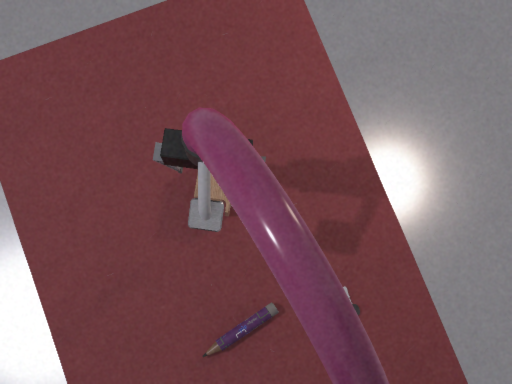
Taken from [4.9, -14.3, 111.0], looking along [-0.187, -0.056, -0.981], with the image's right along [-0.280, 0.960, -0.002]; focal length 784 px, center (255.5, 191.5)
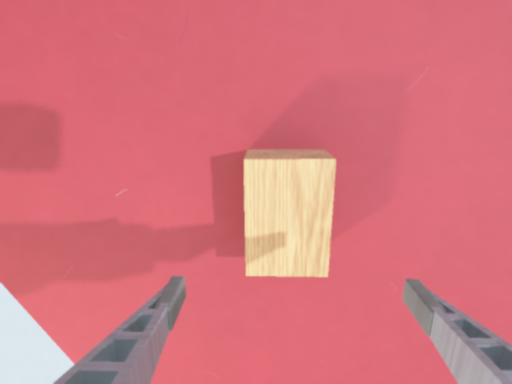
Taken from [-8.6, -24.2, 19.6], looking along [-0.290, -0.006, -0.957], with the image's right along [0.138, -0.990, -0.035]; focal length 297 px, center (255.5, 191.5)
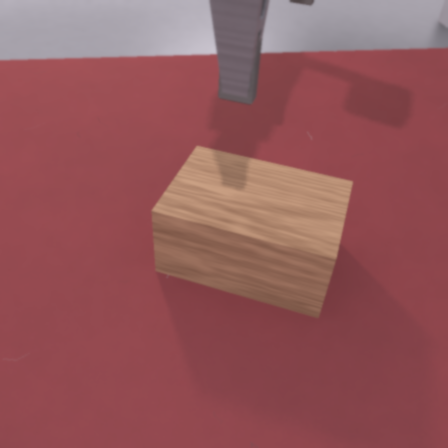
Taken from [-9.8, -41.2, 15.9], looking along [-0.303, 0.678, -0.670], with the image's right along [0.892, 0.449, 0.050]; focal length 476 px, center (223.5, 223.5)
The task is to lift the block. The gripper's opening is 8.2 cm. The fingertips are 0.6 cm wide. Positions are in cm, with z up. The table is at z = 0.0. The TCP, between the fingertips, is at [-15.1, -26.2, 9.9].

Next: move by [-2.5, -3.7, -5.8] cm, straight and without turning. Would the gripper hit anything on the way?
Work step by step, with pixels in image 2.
Path of the gripper's tip: [293, 287] to [339, 274]
Height above the table: 9.9 cm to 4.1 cm
Nothing is in the way.
Answer: No.
